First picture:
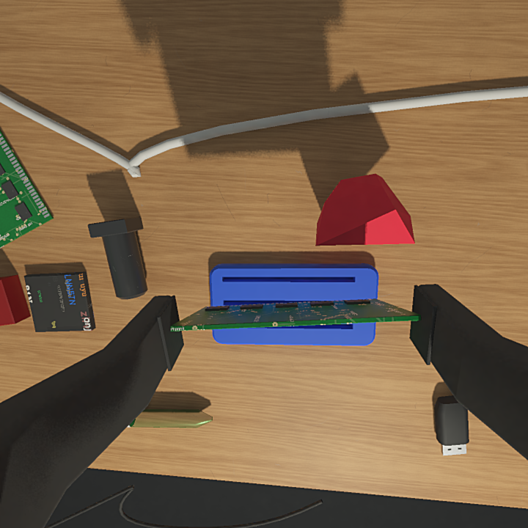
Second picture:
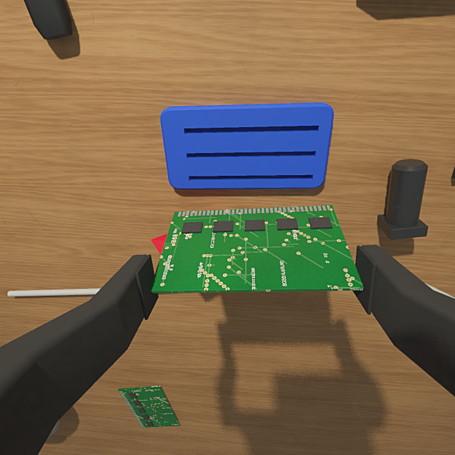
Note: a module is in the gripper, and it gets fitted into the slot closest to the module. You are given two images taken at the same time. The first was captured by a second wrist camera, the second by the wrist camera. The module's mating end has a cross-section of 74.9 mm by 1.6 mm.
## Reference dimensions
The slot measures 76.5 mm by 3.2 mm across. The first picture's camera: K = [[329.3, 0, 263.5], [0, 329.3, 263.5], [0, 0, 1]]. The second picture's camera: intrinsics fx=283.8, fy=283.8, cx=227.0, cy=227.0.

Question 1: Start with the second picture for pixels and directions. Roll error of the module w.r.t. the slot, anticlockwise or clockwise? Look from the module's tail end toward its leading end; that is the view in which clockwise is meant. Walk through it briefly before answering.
Across its leading end, its midline runs from (178, 212) to (328, 206)
Matched to the slot, that would run from (177, 209) to (327, 209)
So it's rolled about 3° anticlockwise
Final answer: anticlockwise

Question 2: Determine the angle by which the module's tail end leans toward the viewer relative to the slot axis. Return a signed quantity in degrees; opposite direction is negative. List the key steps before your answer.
If it were straight, the module would be seen about 25° from end-on
It's seen about 37° from end-on
Its tail end leans 37 - 25 = 12° away from the viewer, so its leading end points toward the viewer
Final answer: -12

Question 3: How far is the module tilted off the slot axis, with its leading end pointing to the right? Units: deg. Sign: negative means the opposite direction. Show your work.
Leading end at (251, 209)
30 mm back along its center line: (252, 254)
If it were straight, that would be at (252, 242)
The difference has a component of 1.1 px to the left
At about 2.55 px/mm, that's 1.1 / 2.55 = 0.4 mm
Its tail end leans asin(0.4 / 30) = 1° that way, so its leading end points to the right
Final answer: 1

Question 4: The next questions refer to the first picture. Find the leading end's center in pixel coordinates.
(289, 304)

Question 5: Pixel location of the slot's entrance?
(288, 279)

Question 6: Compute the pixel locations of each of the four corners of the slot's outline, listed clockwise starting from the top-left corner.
(222, 276), (355, 276), (354, 282), (222, 282)

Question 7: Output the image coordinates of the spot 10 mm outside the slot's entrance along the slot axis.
(288, 284)

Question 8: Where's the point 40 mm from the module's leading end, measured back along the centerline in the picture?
(292, 319)

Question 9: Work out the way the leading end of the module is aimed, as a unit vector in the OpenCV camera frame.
[0.05, 0.00, 1.00]

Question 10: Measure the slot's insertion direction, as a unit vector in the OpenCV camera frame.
[0.06, -0.20, 0.98]

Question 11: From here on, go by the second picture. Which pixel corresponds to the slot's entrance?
(249, 177)

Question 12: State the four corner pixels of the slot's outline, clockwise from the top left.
(188, 176), (313, 174), (312, 179), (189, 181)

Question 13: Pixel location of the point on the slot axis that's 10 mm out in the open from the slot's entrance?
(250, 183)

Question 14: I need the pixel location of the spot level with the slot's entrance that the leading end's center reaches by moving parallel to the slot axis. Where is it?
(250, 178)

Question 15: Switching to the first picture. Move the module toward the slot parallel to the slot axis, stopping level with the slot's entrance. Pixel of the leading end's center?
(287, 279)
